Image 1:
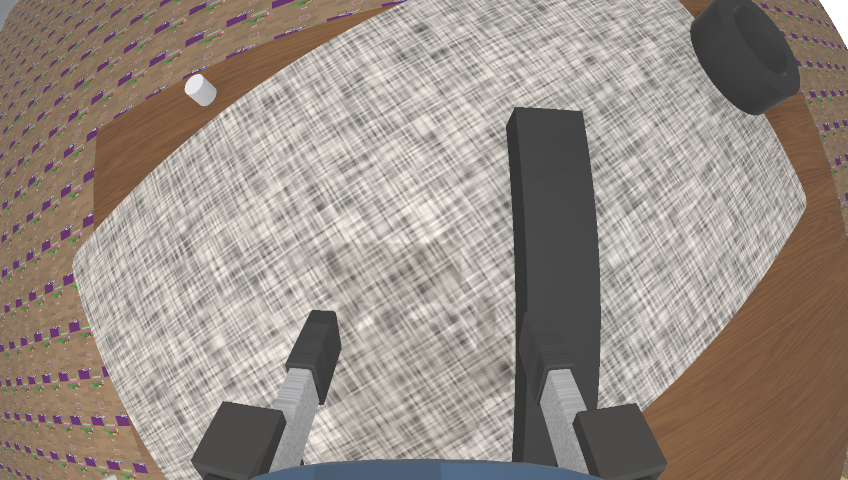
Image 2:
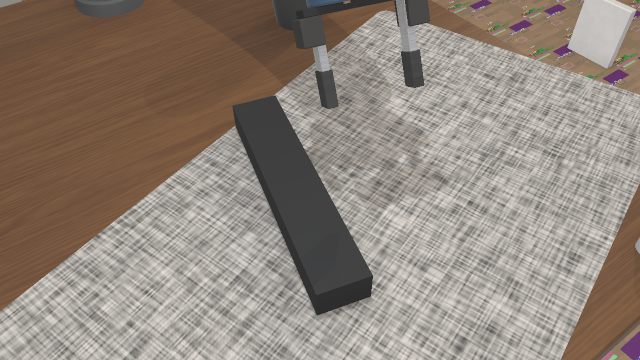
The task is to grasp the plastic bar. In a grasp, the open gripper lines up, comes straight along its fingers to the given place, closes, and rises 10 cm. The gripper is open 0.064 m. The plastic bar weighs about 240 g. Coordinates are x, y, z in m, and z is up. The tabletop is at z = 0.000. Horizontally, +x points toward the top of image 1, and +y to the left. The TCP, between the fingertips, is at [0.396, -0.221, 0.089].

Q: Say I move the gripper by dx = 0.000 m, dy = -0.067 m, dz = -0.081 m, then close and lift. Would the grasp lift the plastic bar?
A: Yes.

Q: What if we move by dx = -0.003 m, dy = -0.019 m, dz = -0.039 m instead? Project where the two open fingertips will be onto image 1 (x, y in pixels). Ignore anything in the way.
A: [400, 326] and [538, 324]

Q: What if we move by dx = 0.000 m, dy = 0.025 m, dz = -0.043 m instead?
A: [310, 317] and [444, 320]

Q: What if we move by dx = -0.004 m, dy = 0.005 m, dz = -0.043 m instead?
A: [351, 327] and [487, 328]

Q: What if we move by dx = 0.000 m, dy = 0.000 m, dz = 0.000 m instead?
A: [339, 329] and [520, 329]

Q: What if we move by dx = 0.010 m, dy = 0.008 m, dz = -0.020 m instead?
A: [332, 300] and [489, 301]

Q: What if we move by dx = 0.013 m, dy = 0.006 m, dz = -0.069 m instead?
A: [359, 291] and [477, 291]
